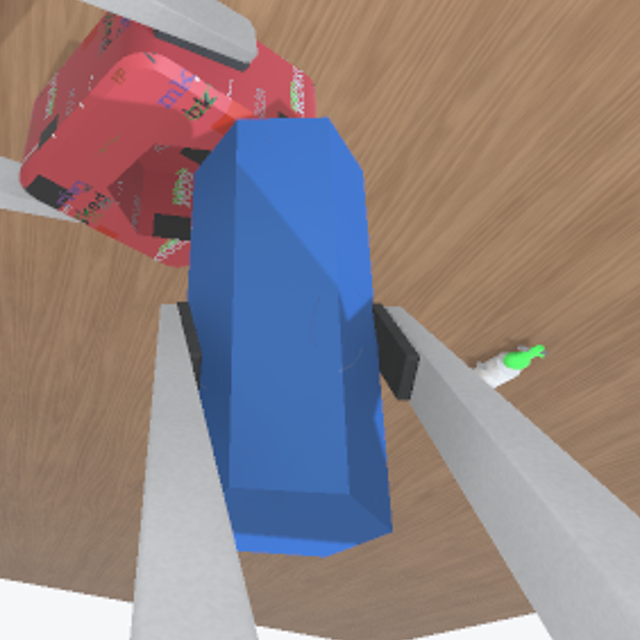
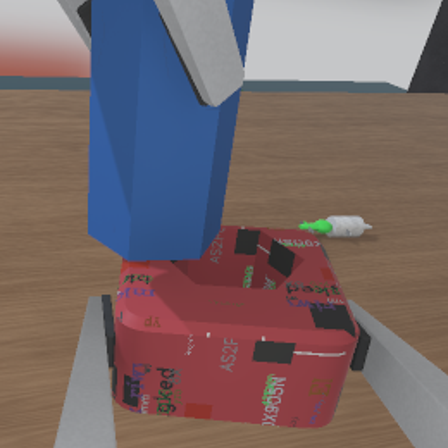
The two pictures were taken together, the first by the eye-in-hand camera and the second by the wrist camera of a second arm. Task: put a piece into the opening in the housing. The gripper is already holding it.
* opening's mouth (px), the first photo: [184, 197]
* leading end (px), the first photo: [277, 172]
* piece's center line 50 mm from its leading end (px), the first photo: [279, 386]
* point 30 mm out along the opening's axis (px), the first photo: [177, 312]
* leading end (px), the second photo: [154, 232]
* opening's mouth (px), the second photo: [230, 255]
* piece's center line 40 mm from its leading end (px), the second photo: [167, 65]
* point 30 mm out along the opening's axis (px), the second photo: [250, 128]
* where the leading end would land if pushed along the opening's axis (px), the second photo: [153, 233]
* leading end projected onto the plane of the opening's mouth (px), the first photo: [277, 171]

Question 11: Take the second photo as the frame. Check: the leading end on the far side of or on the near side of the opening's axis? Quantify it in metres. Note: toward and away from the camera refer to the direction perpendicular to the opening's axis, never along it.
far side, 0.0081 m

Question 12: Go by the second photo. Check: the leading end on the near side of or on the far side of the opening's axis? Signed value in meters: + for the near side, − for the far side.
-0.0081

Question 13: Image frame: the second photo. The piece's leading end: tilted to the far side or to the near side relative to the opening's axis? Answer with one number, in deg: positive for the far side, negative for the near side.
0

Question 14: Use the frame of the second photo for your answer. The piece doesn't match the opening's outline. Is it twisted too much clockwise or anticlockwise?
anticlockwise

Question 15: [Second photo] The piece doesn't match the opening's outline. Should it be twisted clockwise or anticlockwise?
clockwise
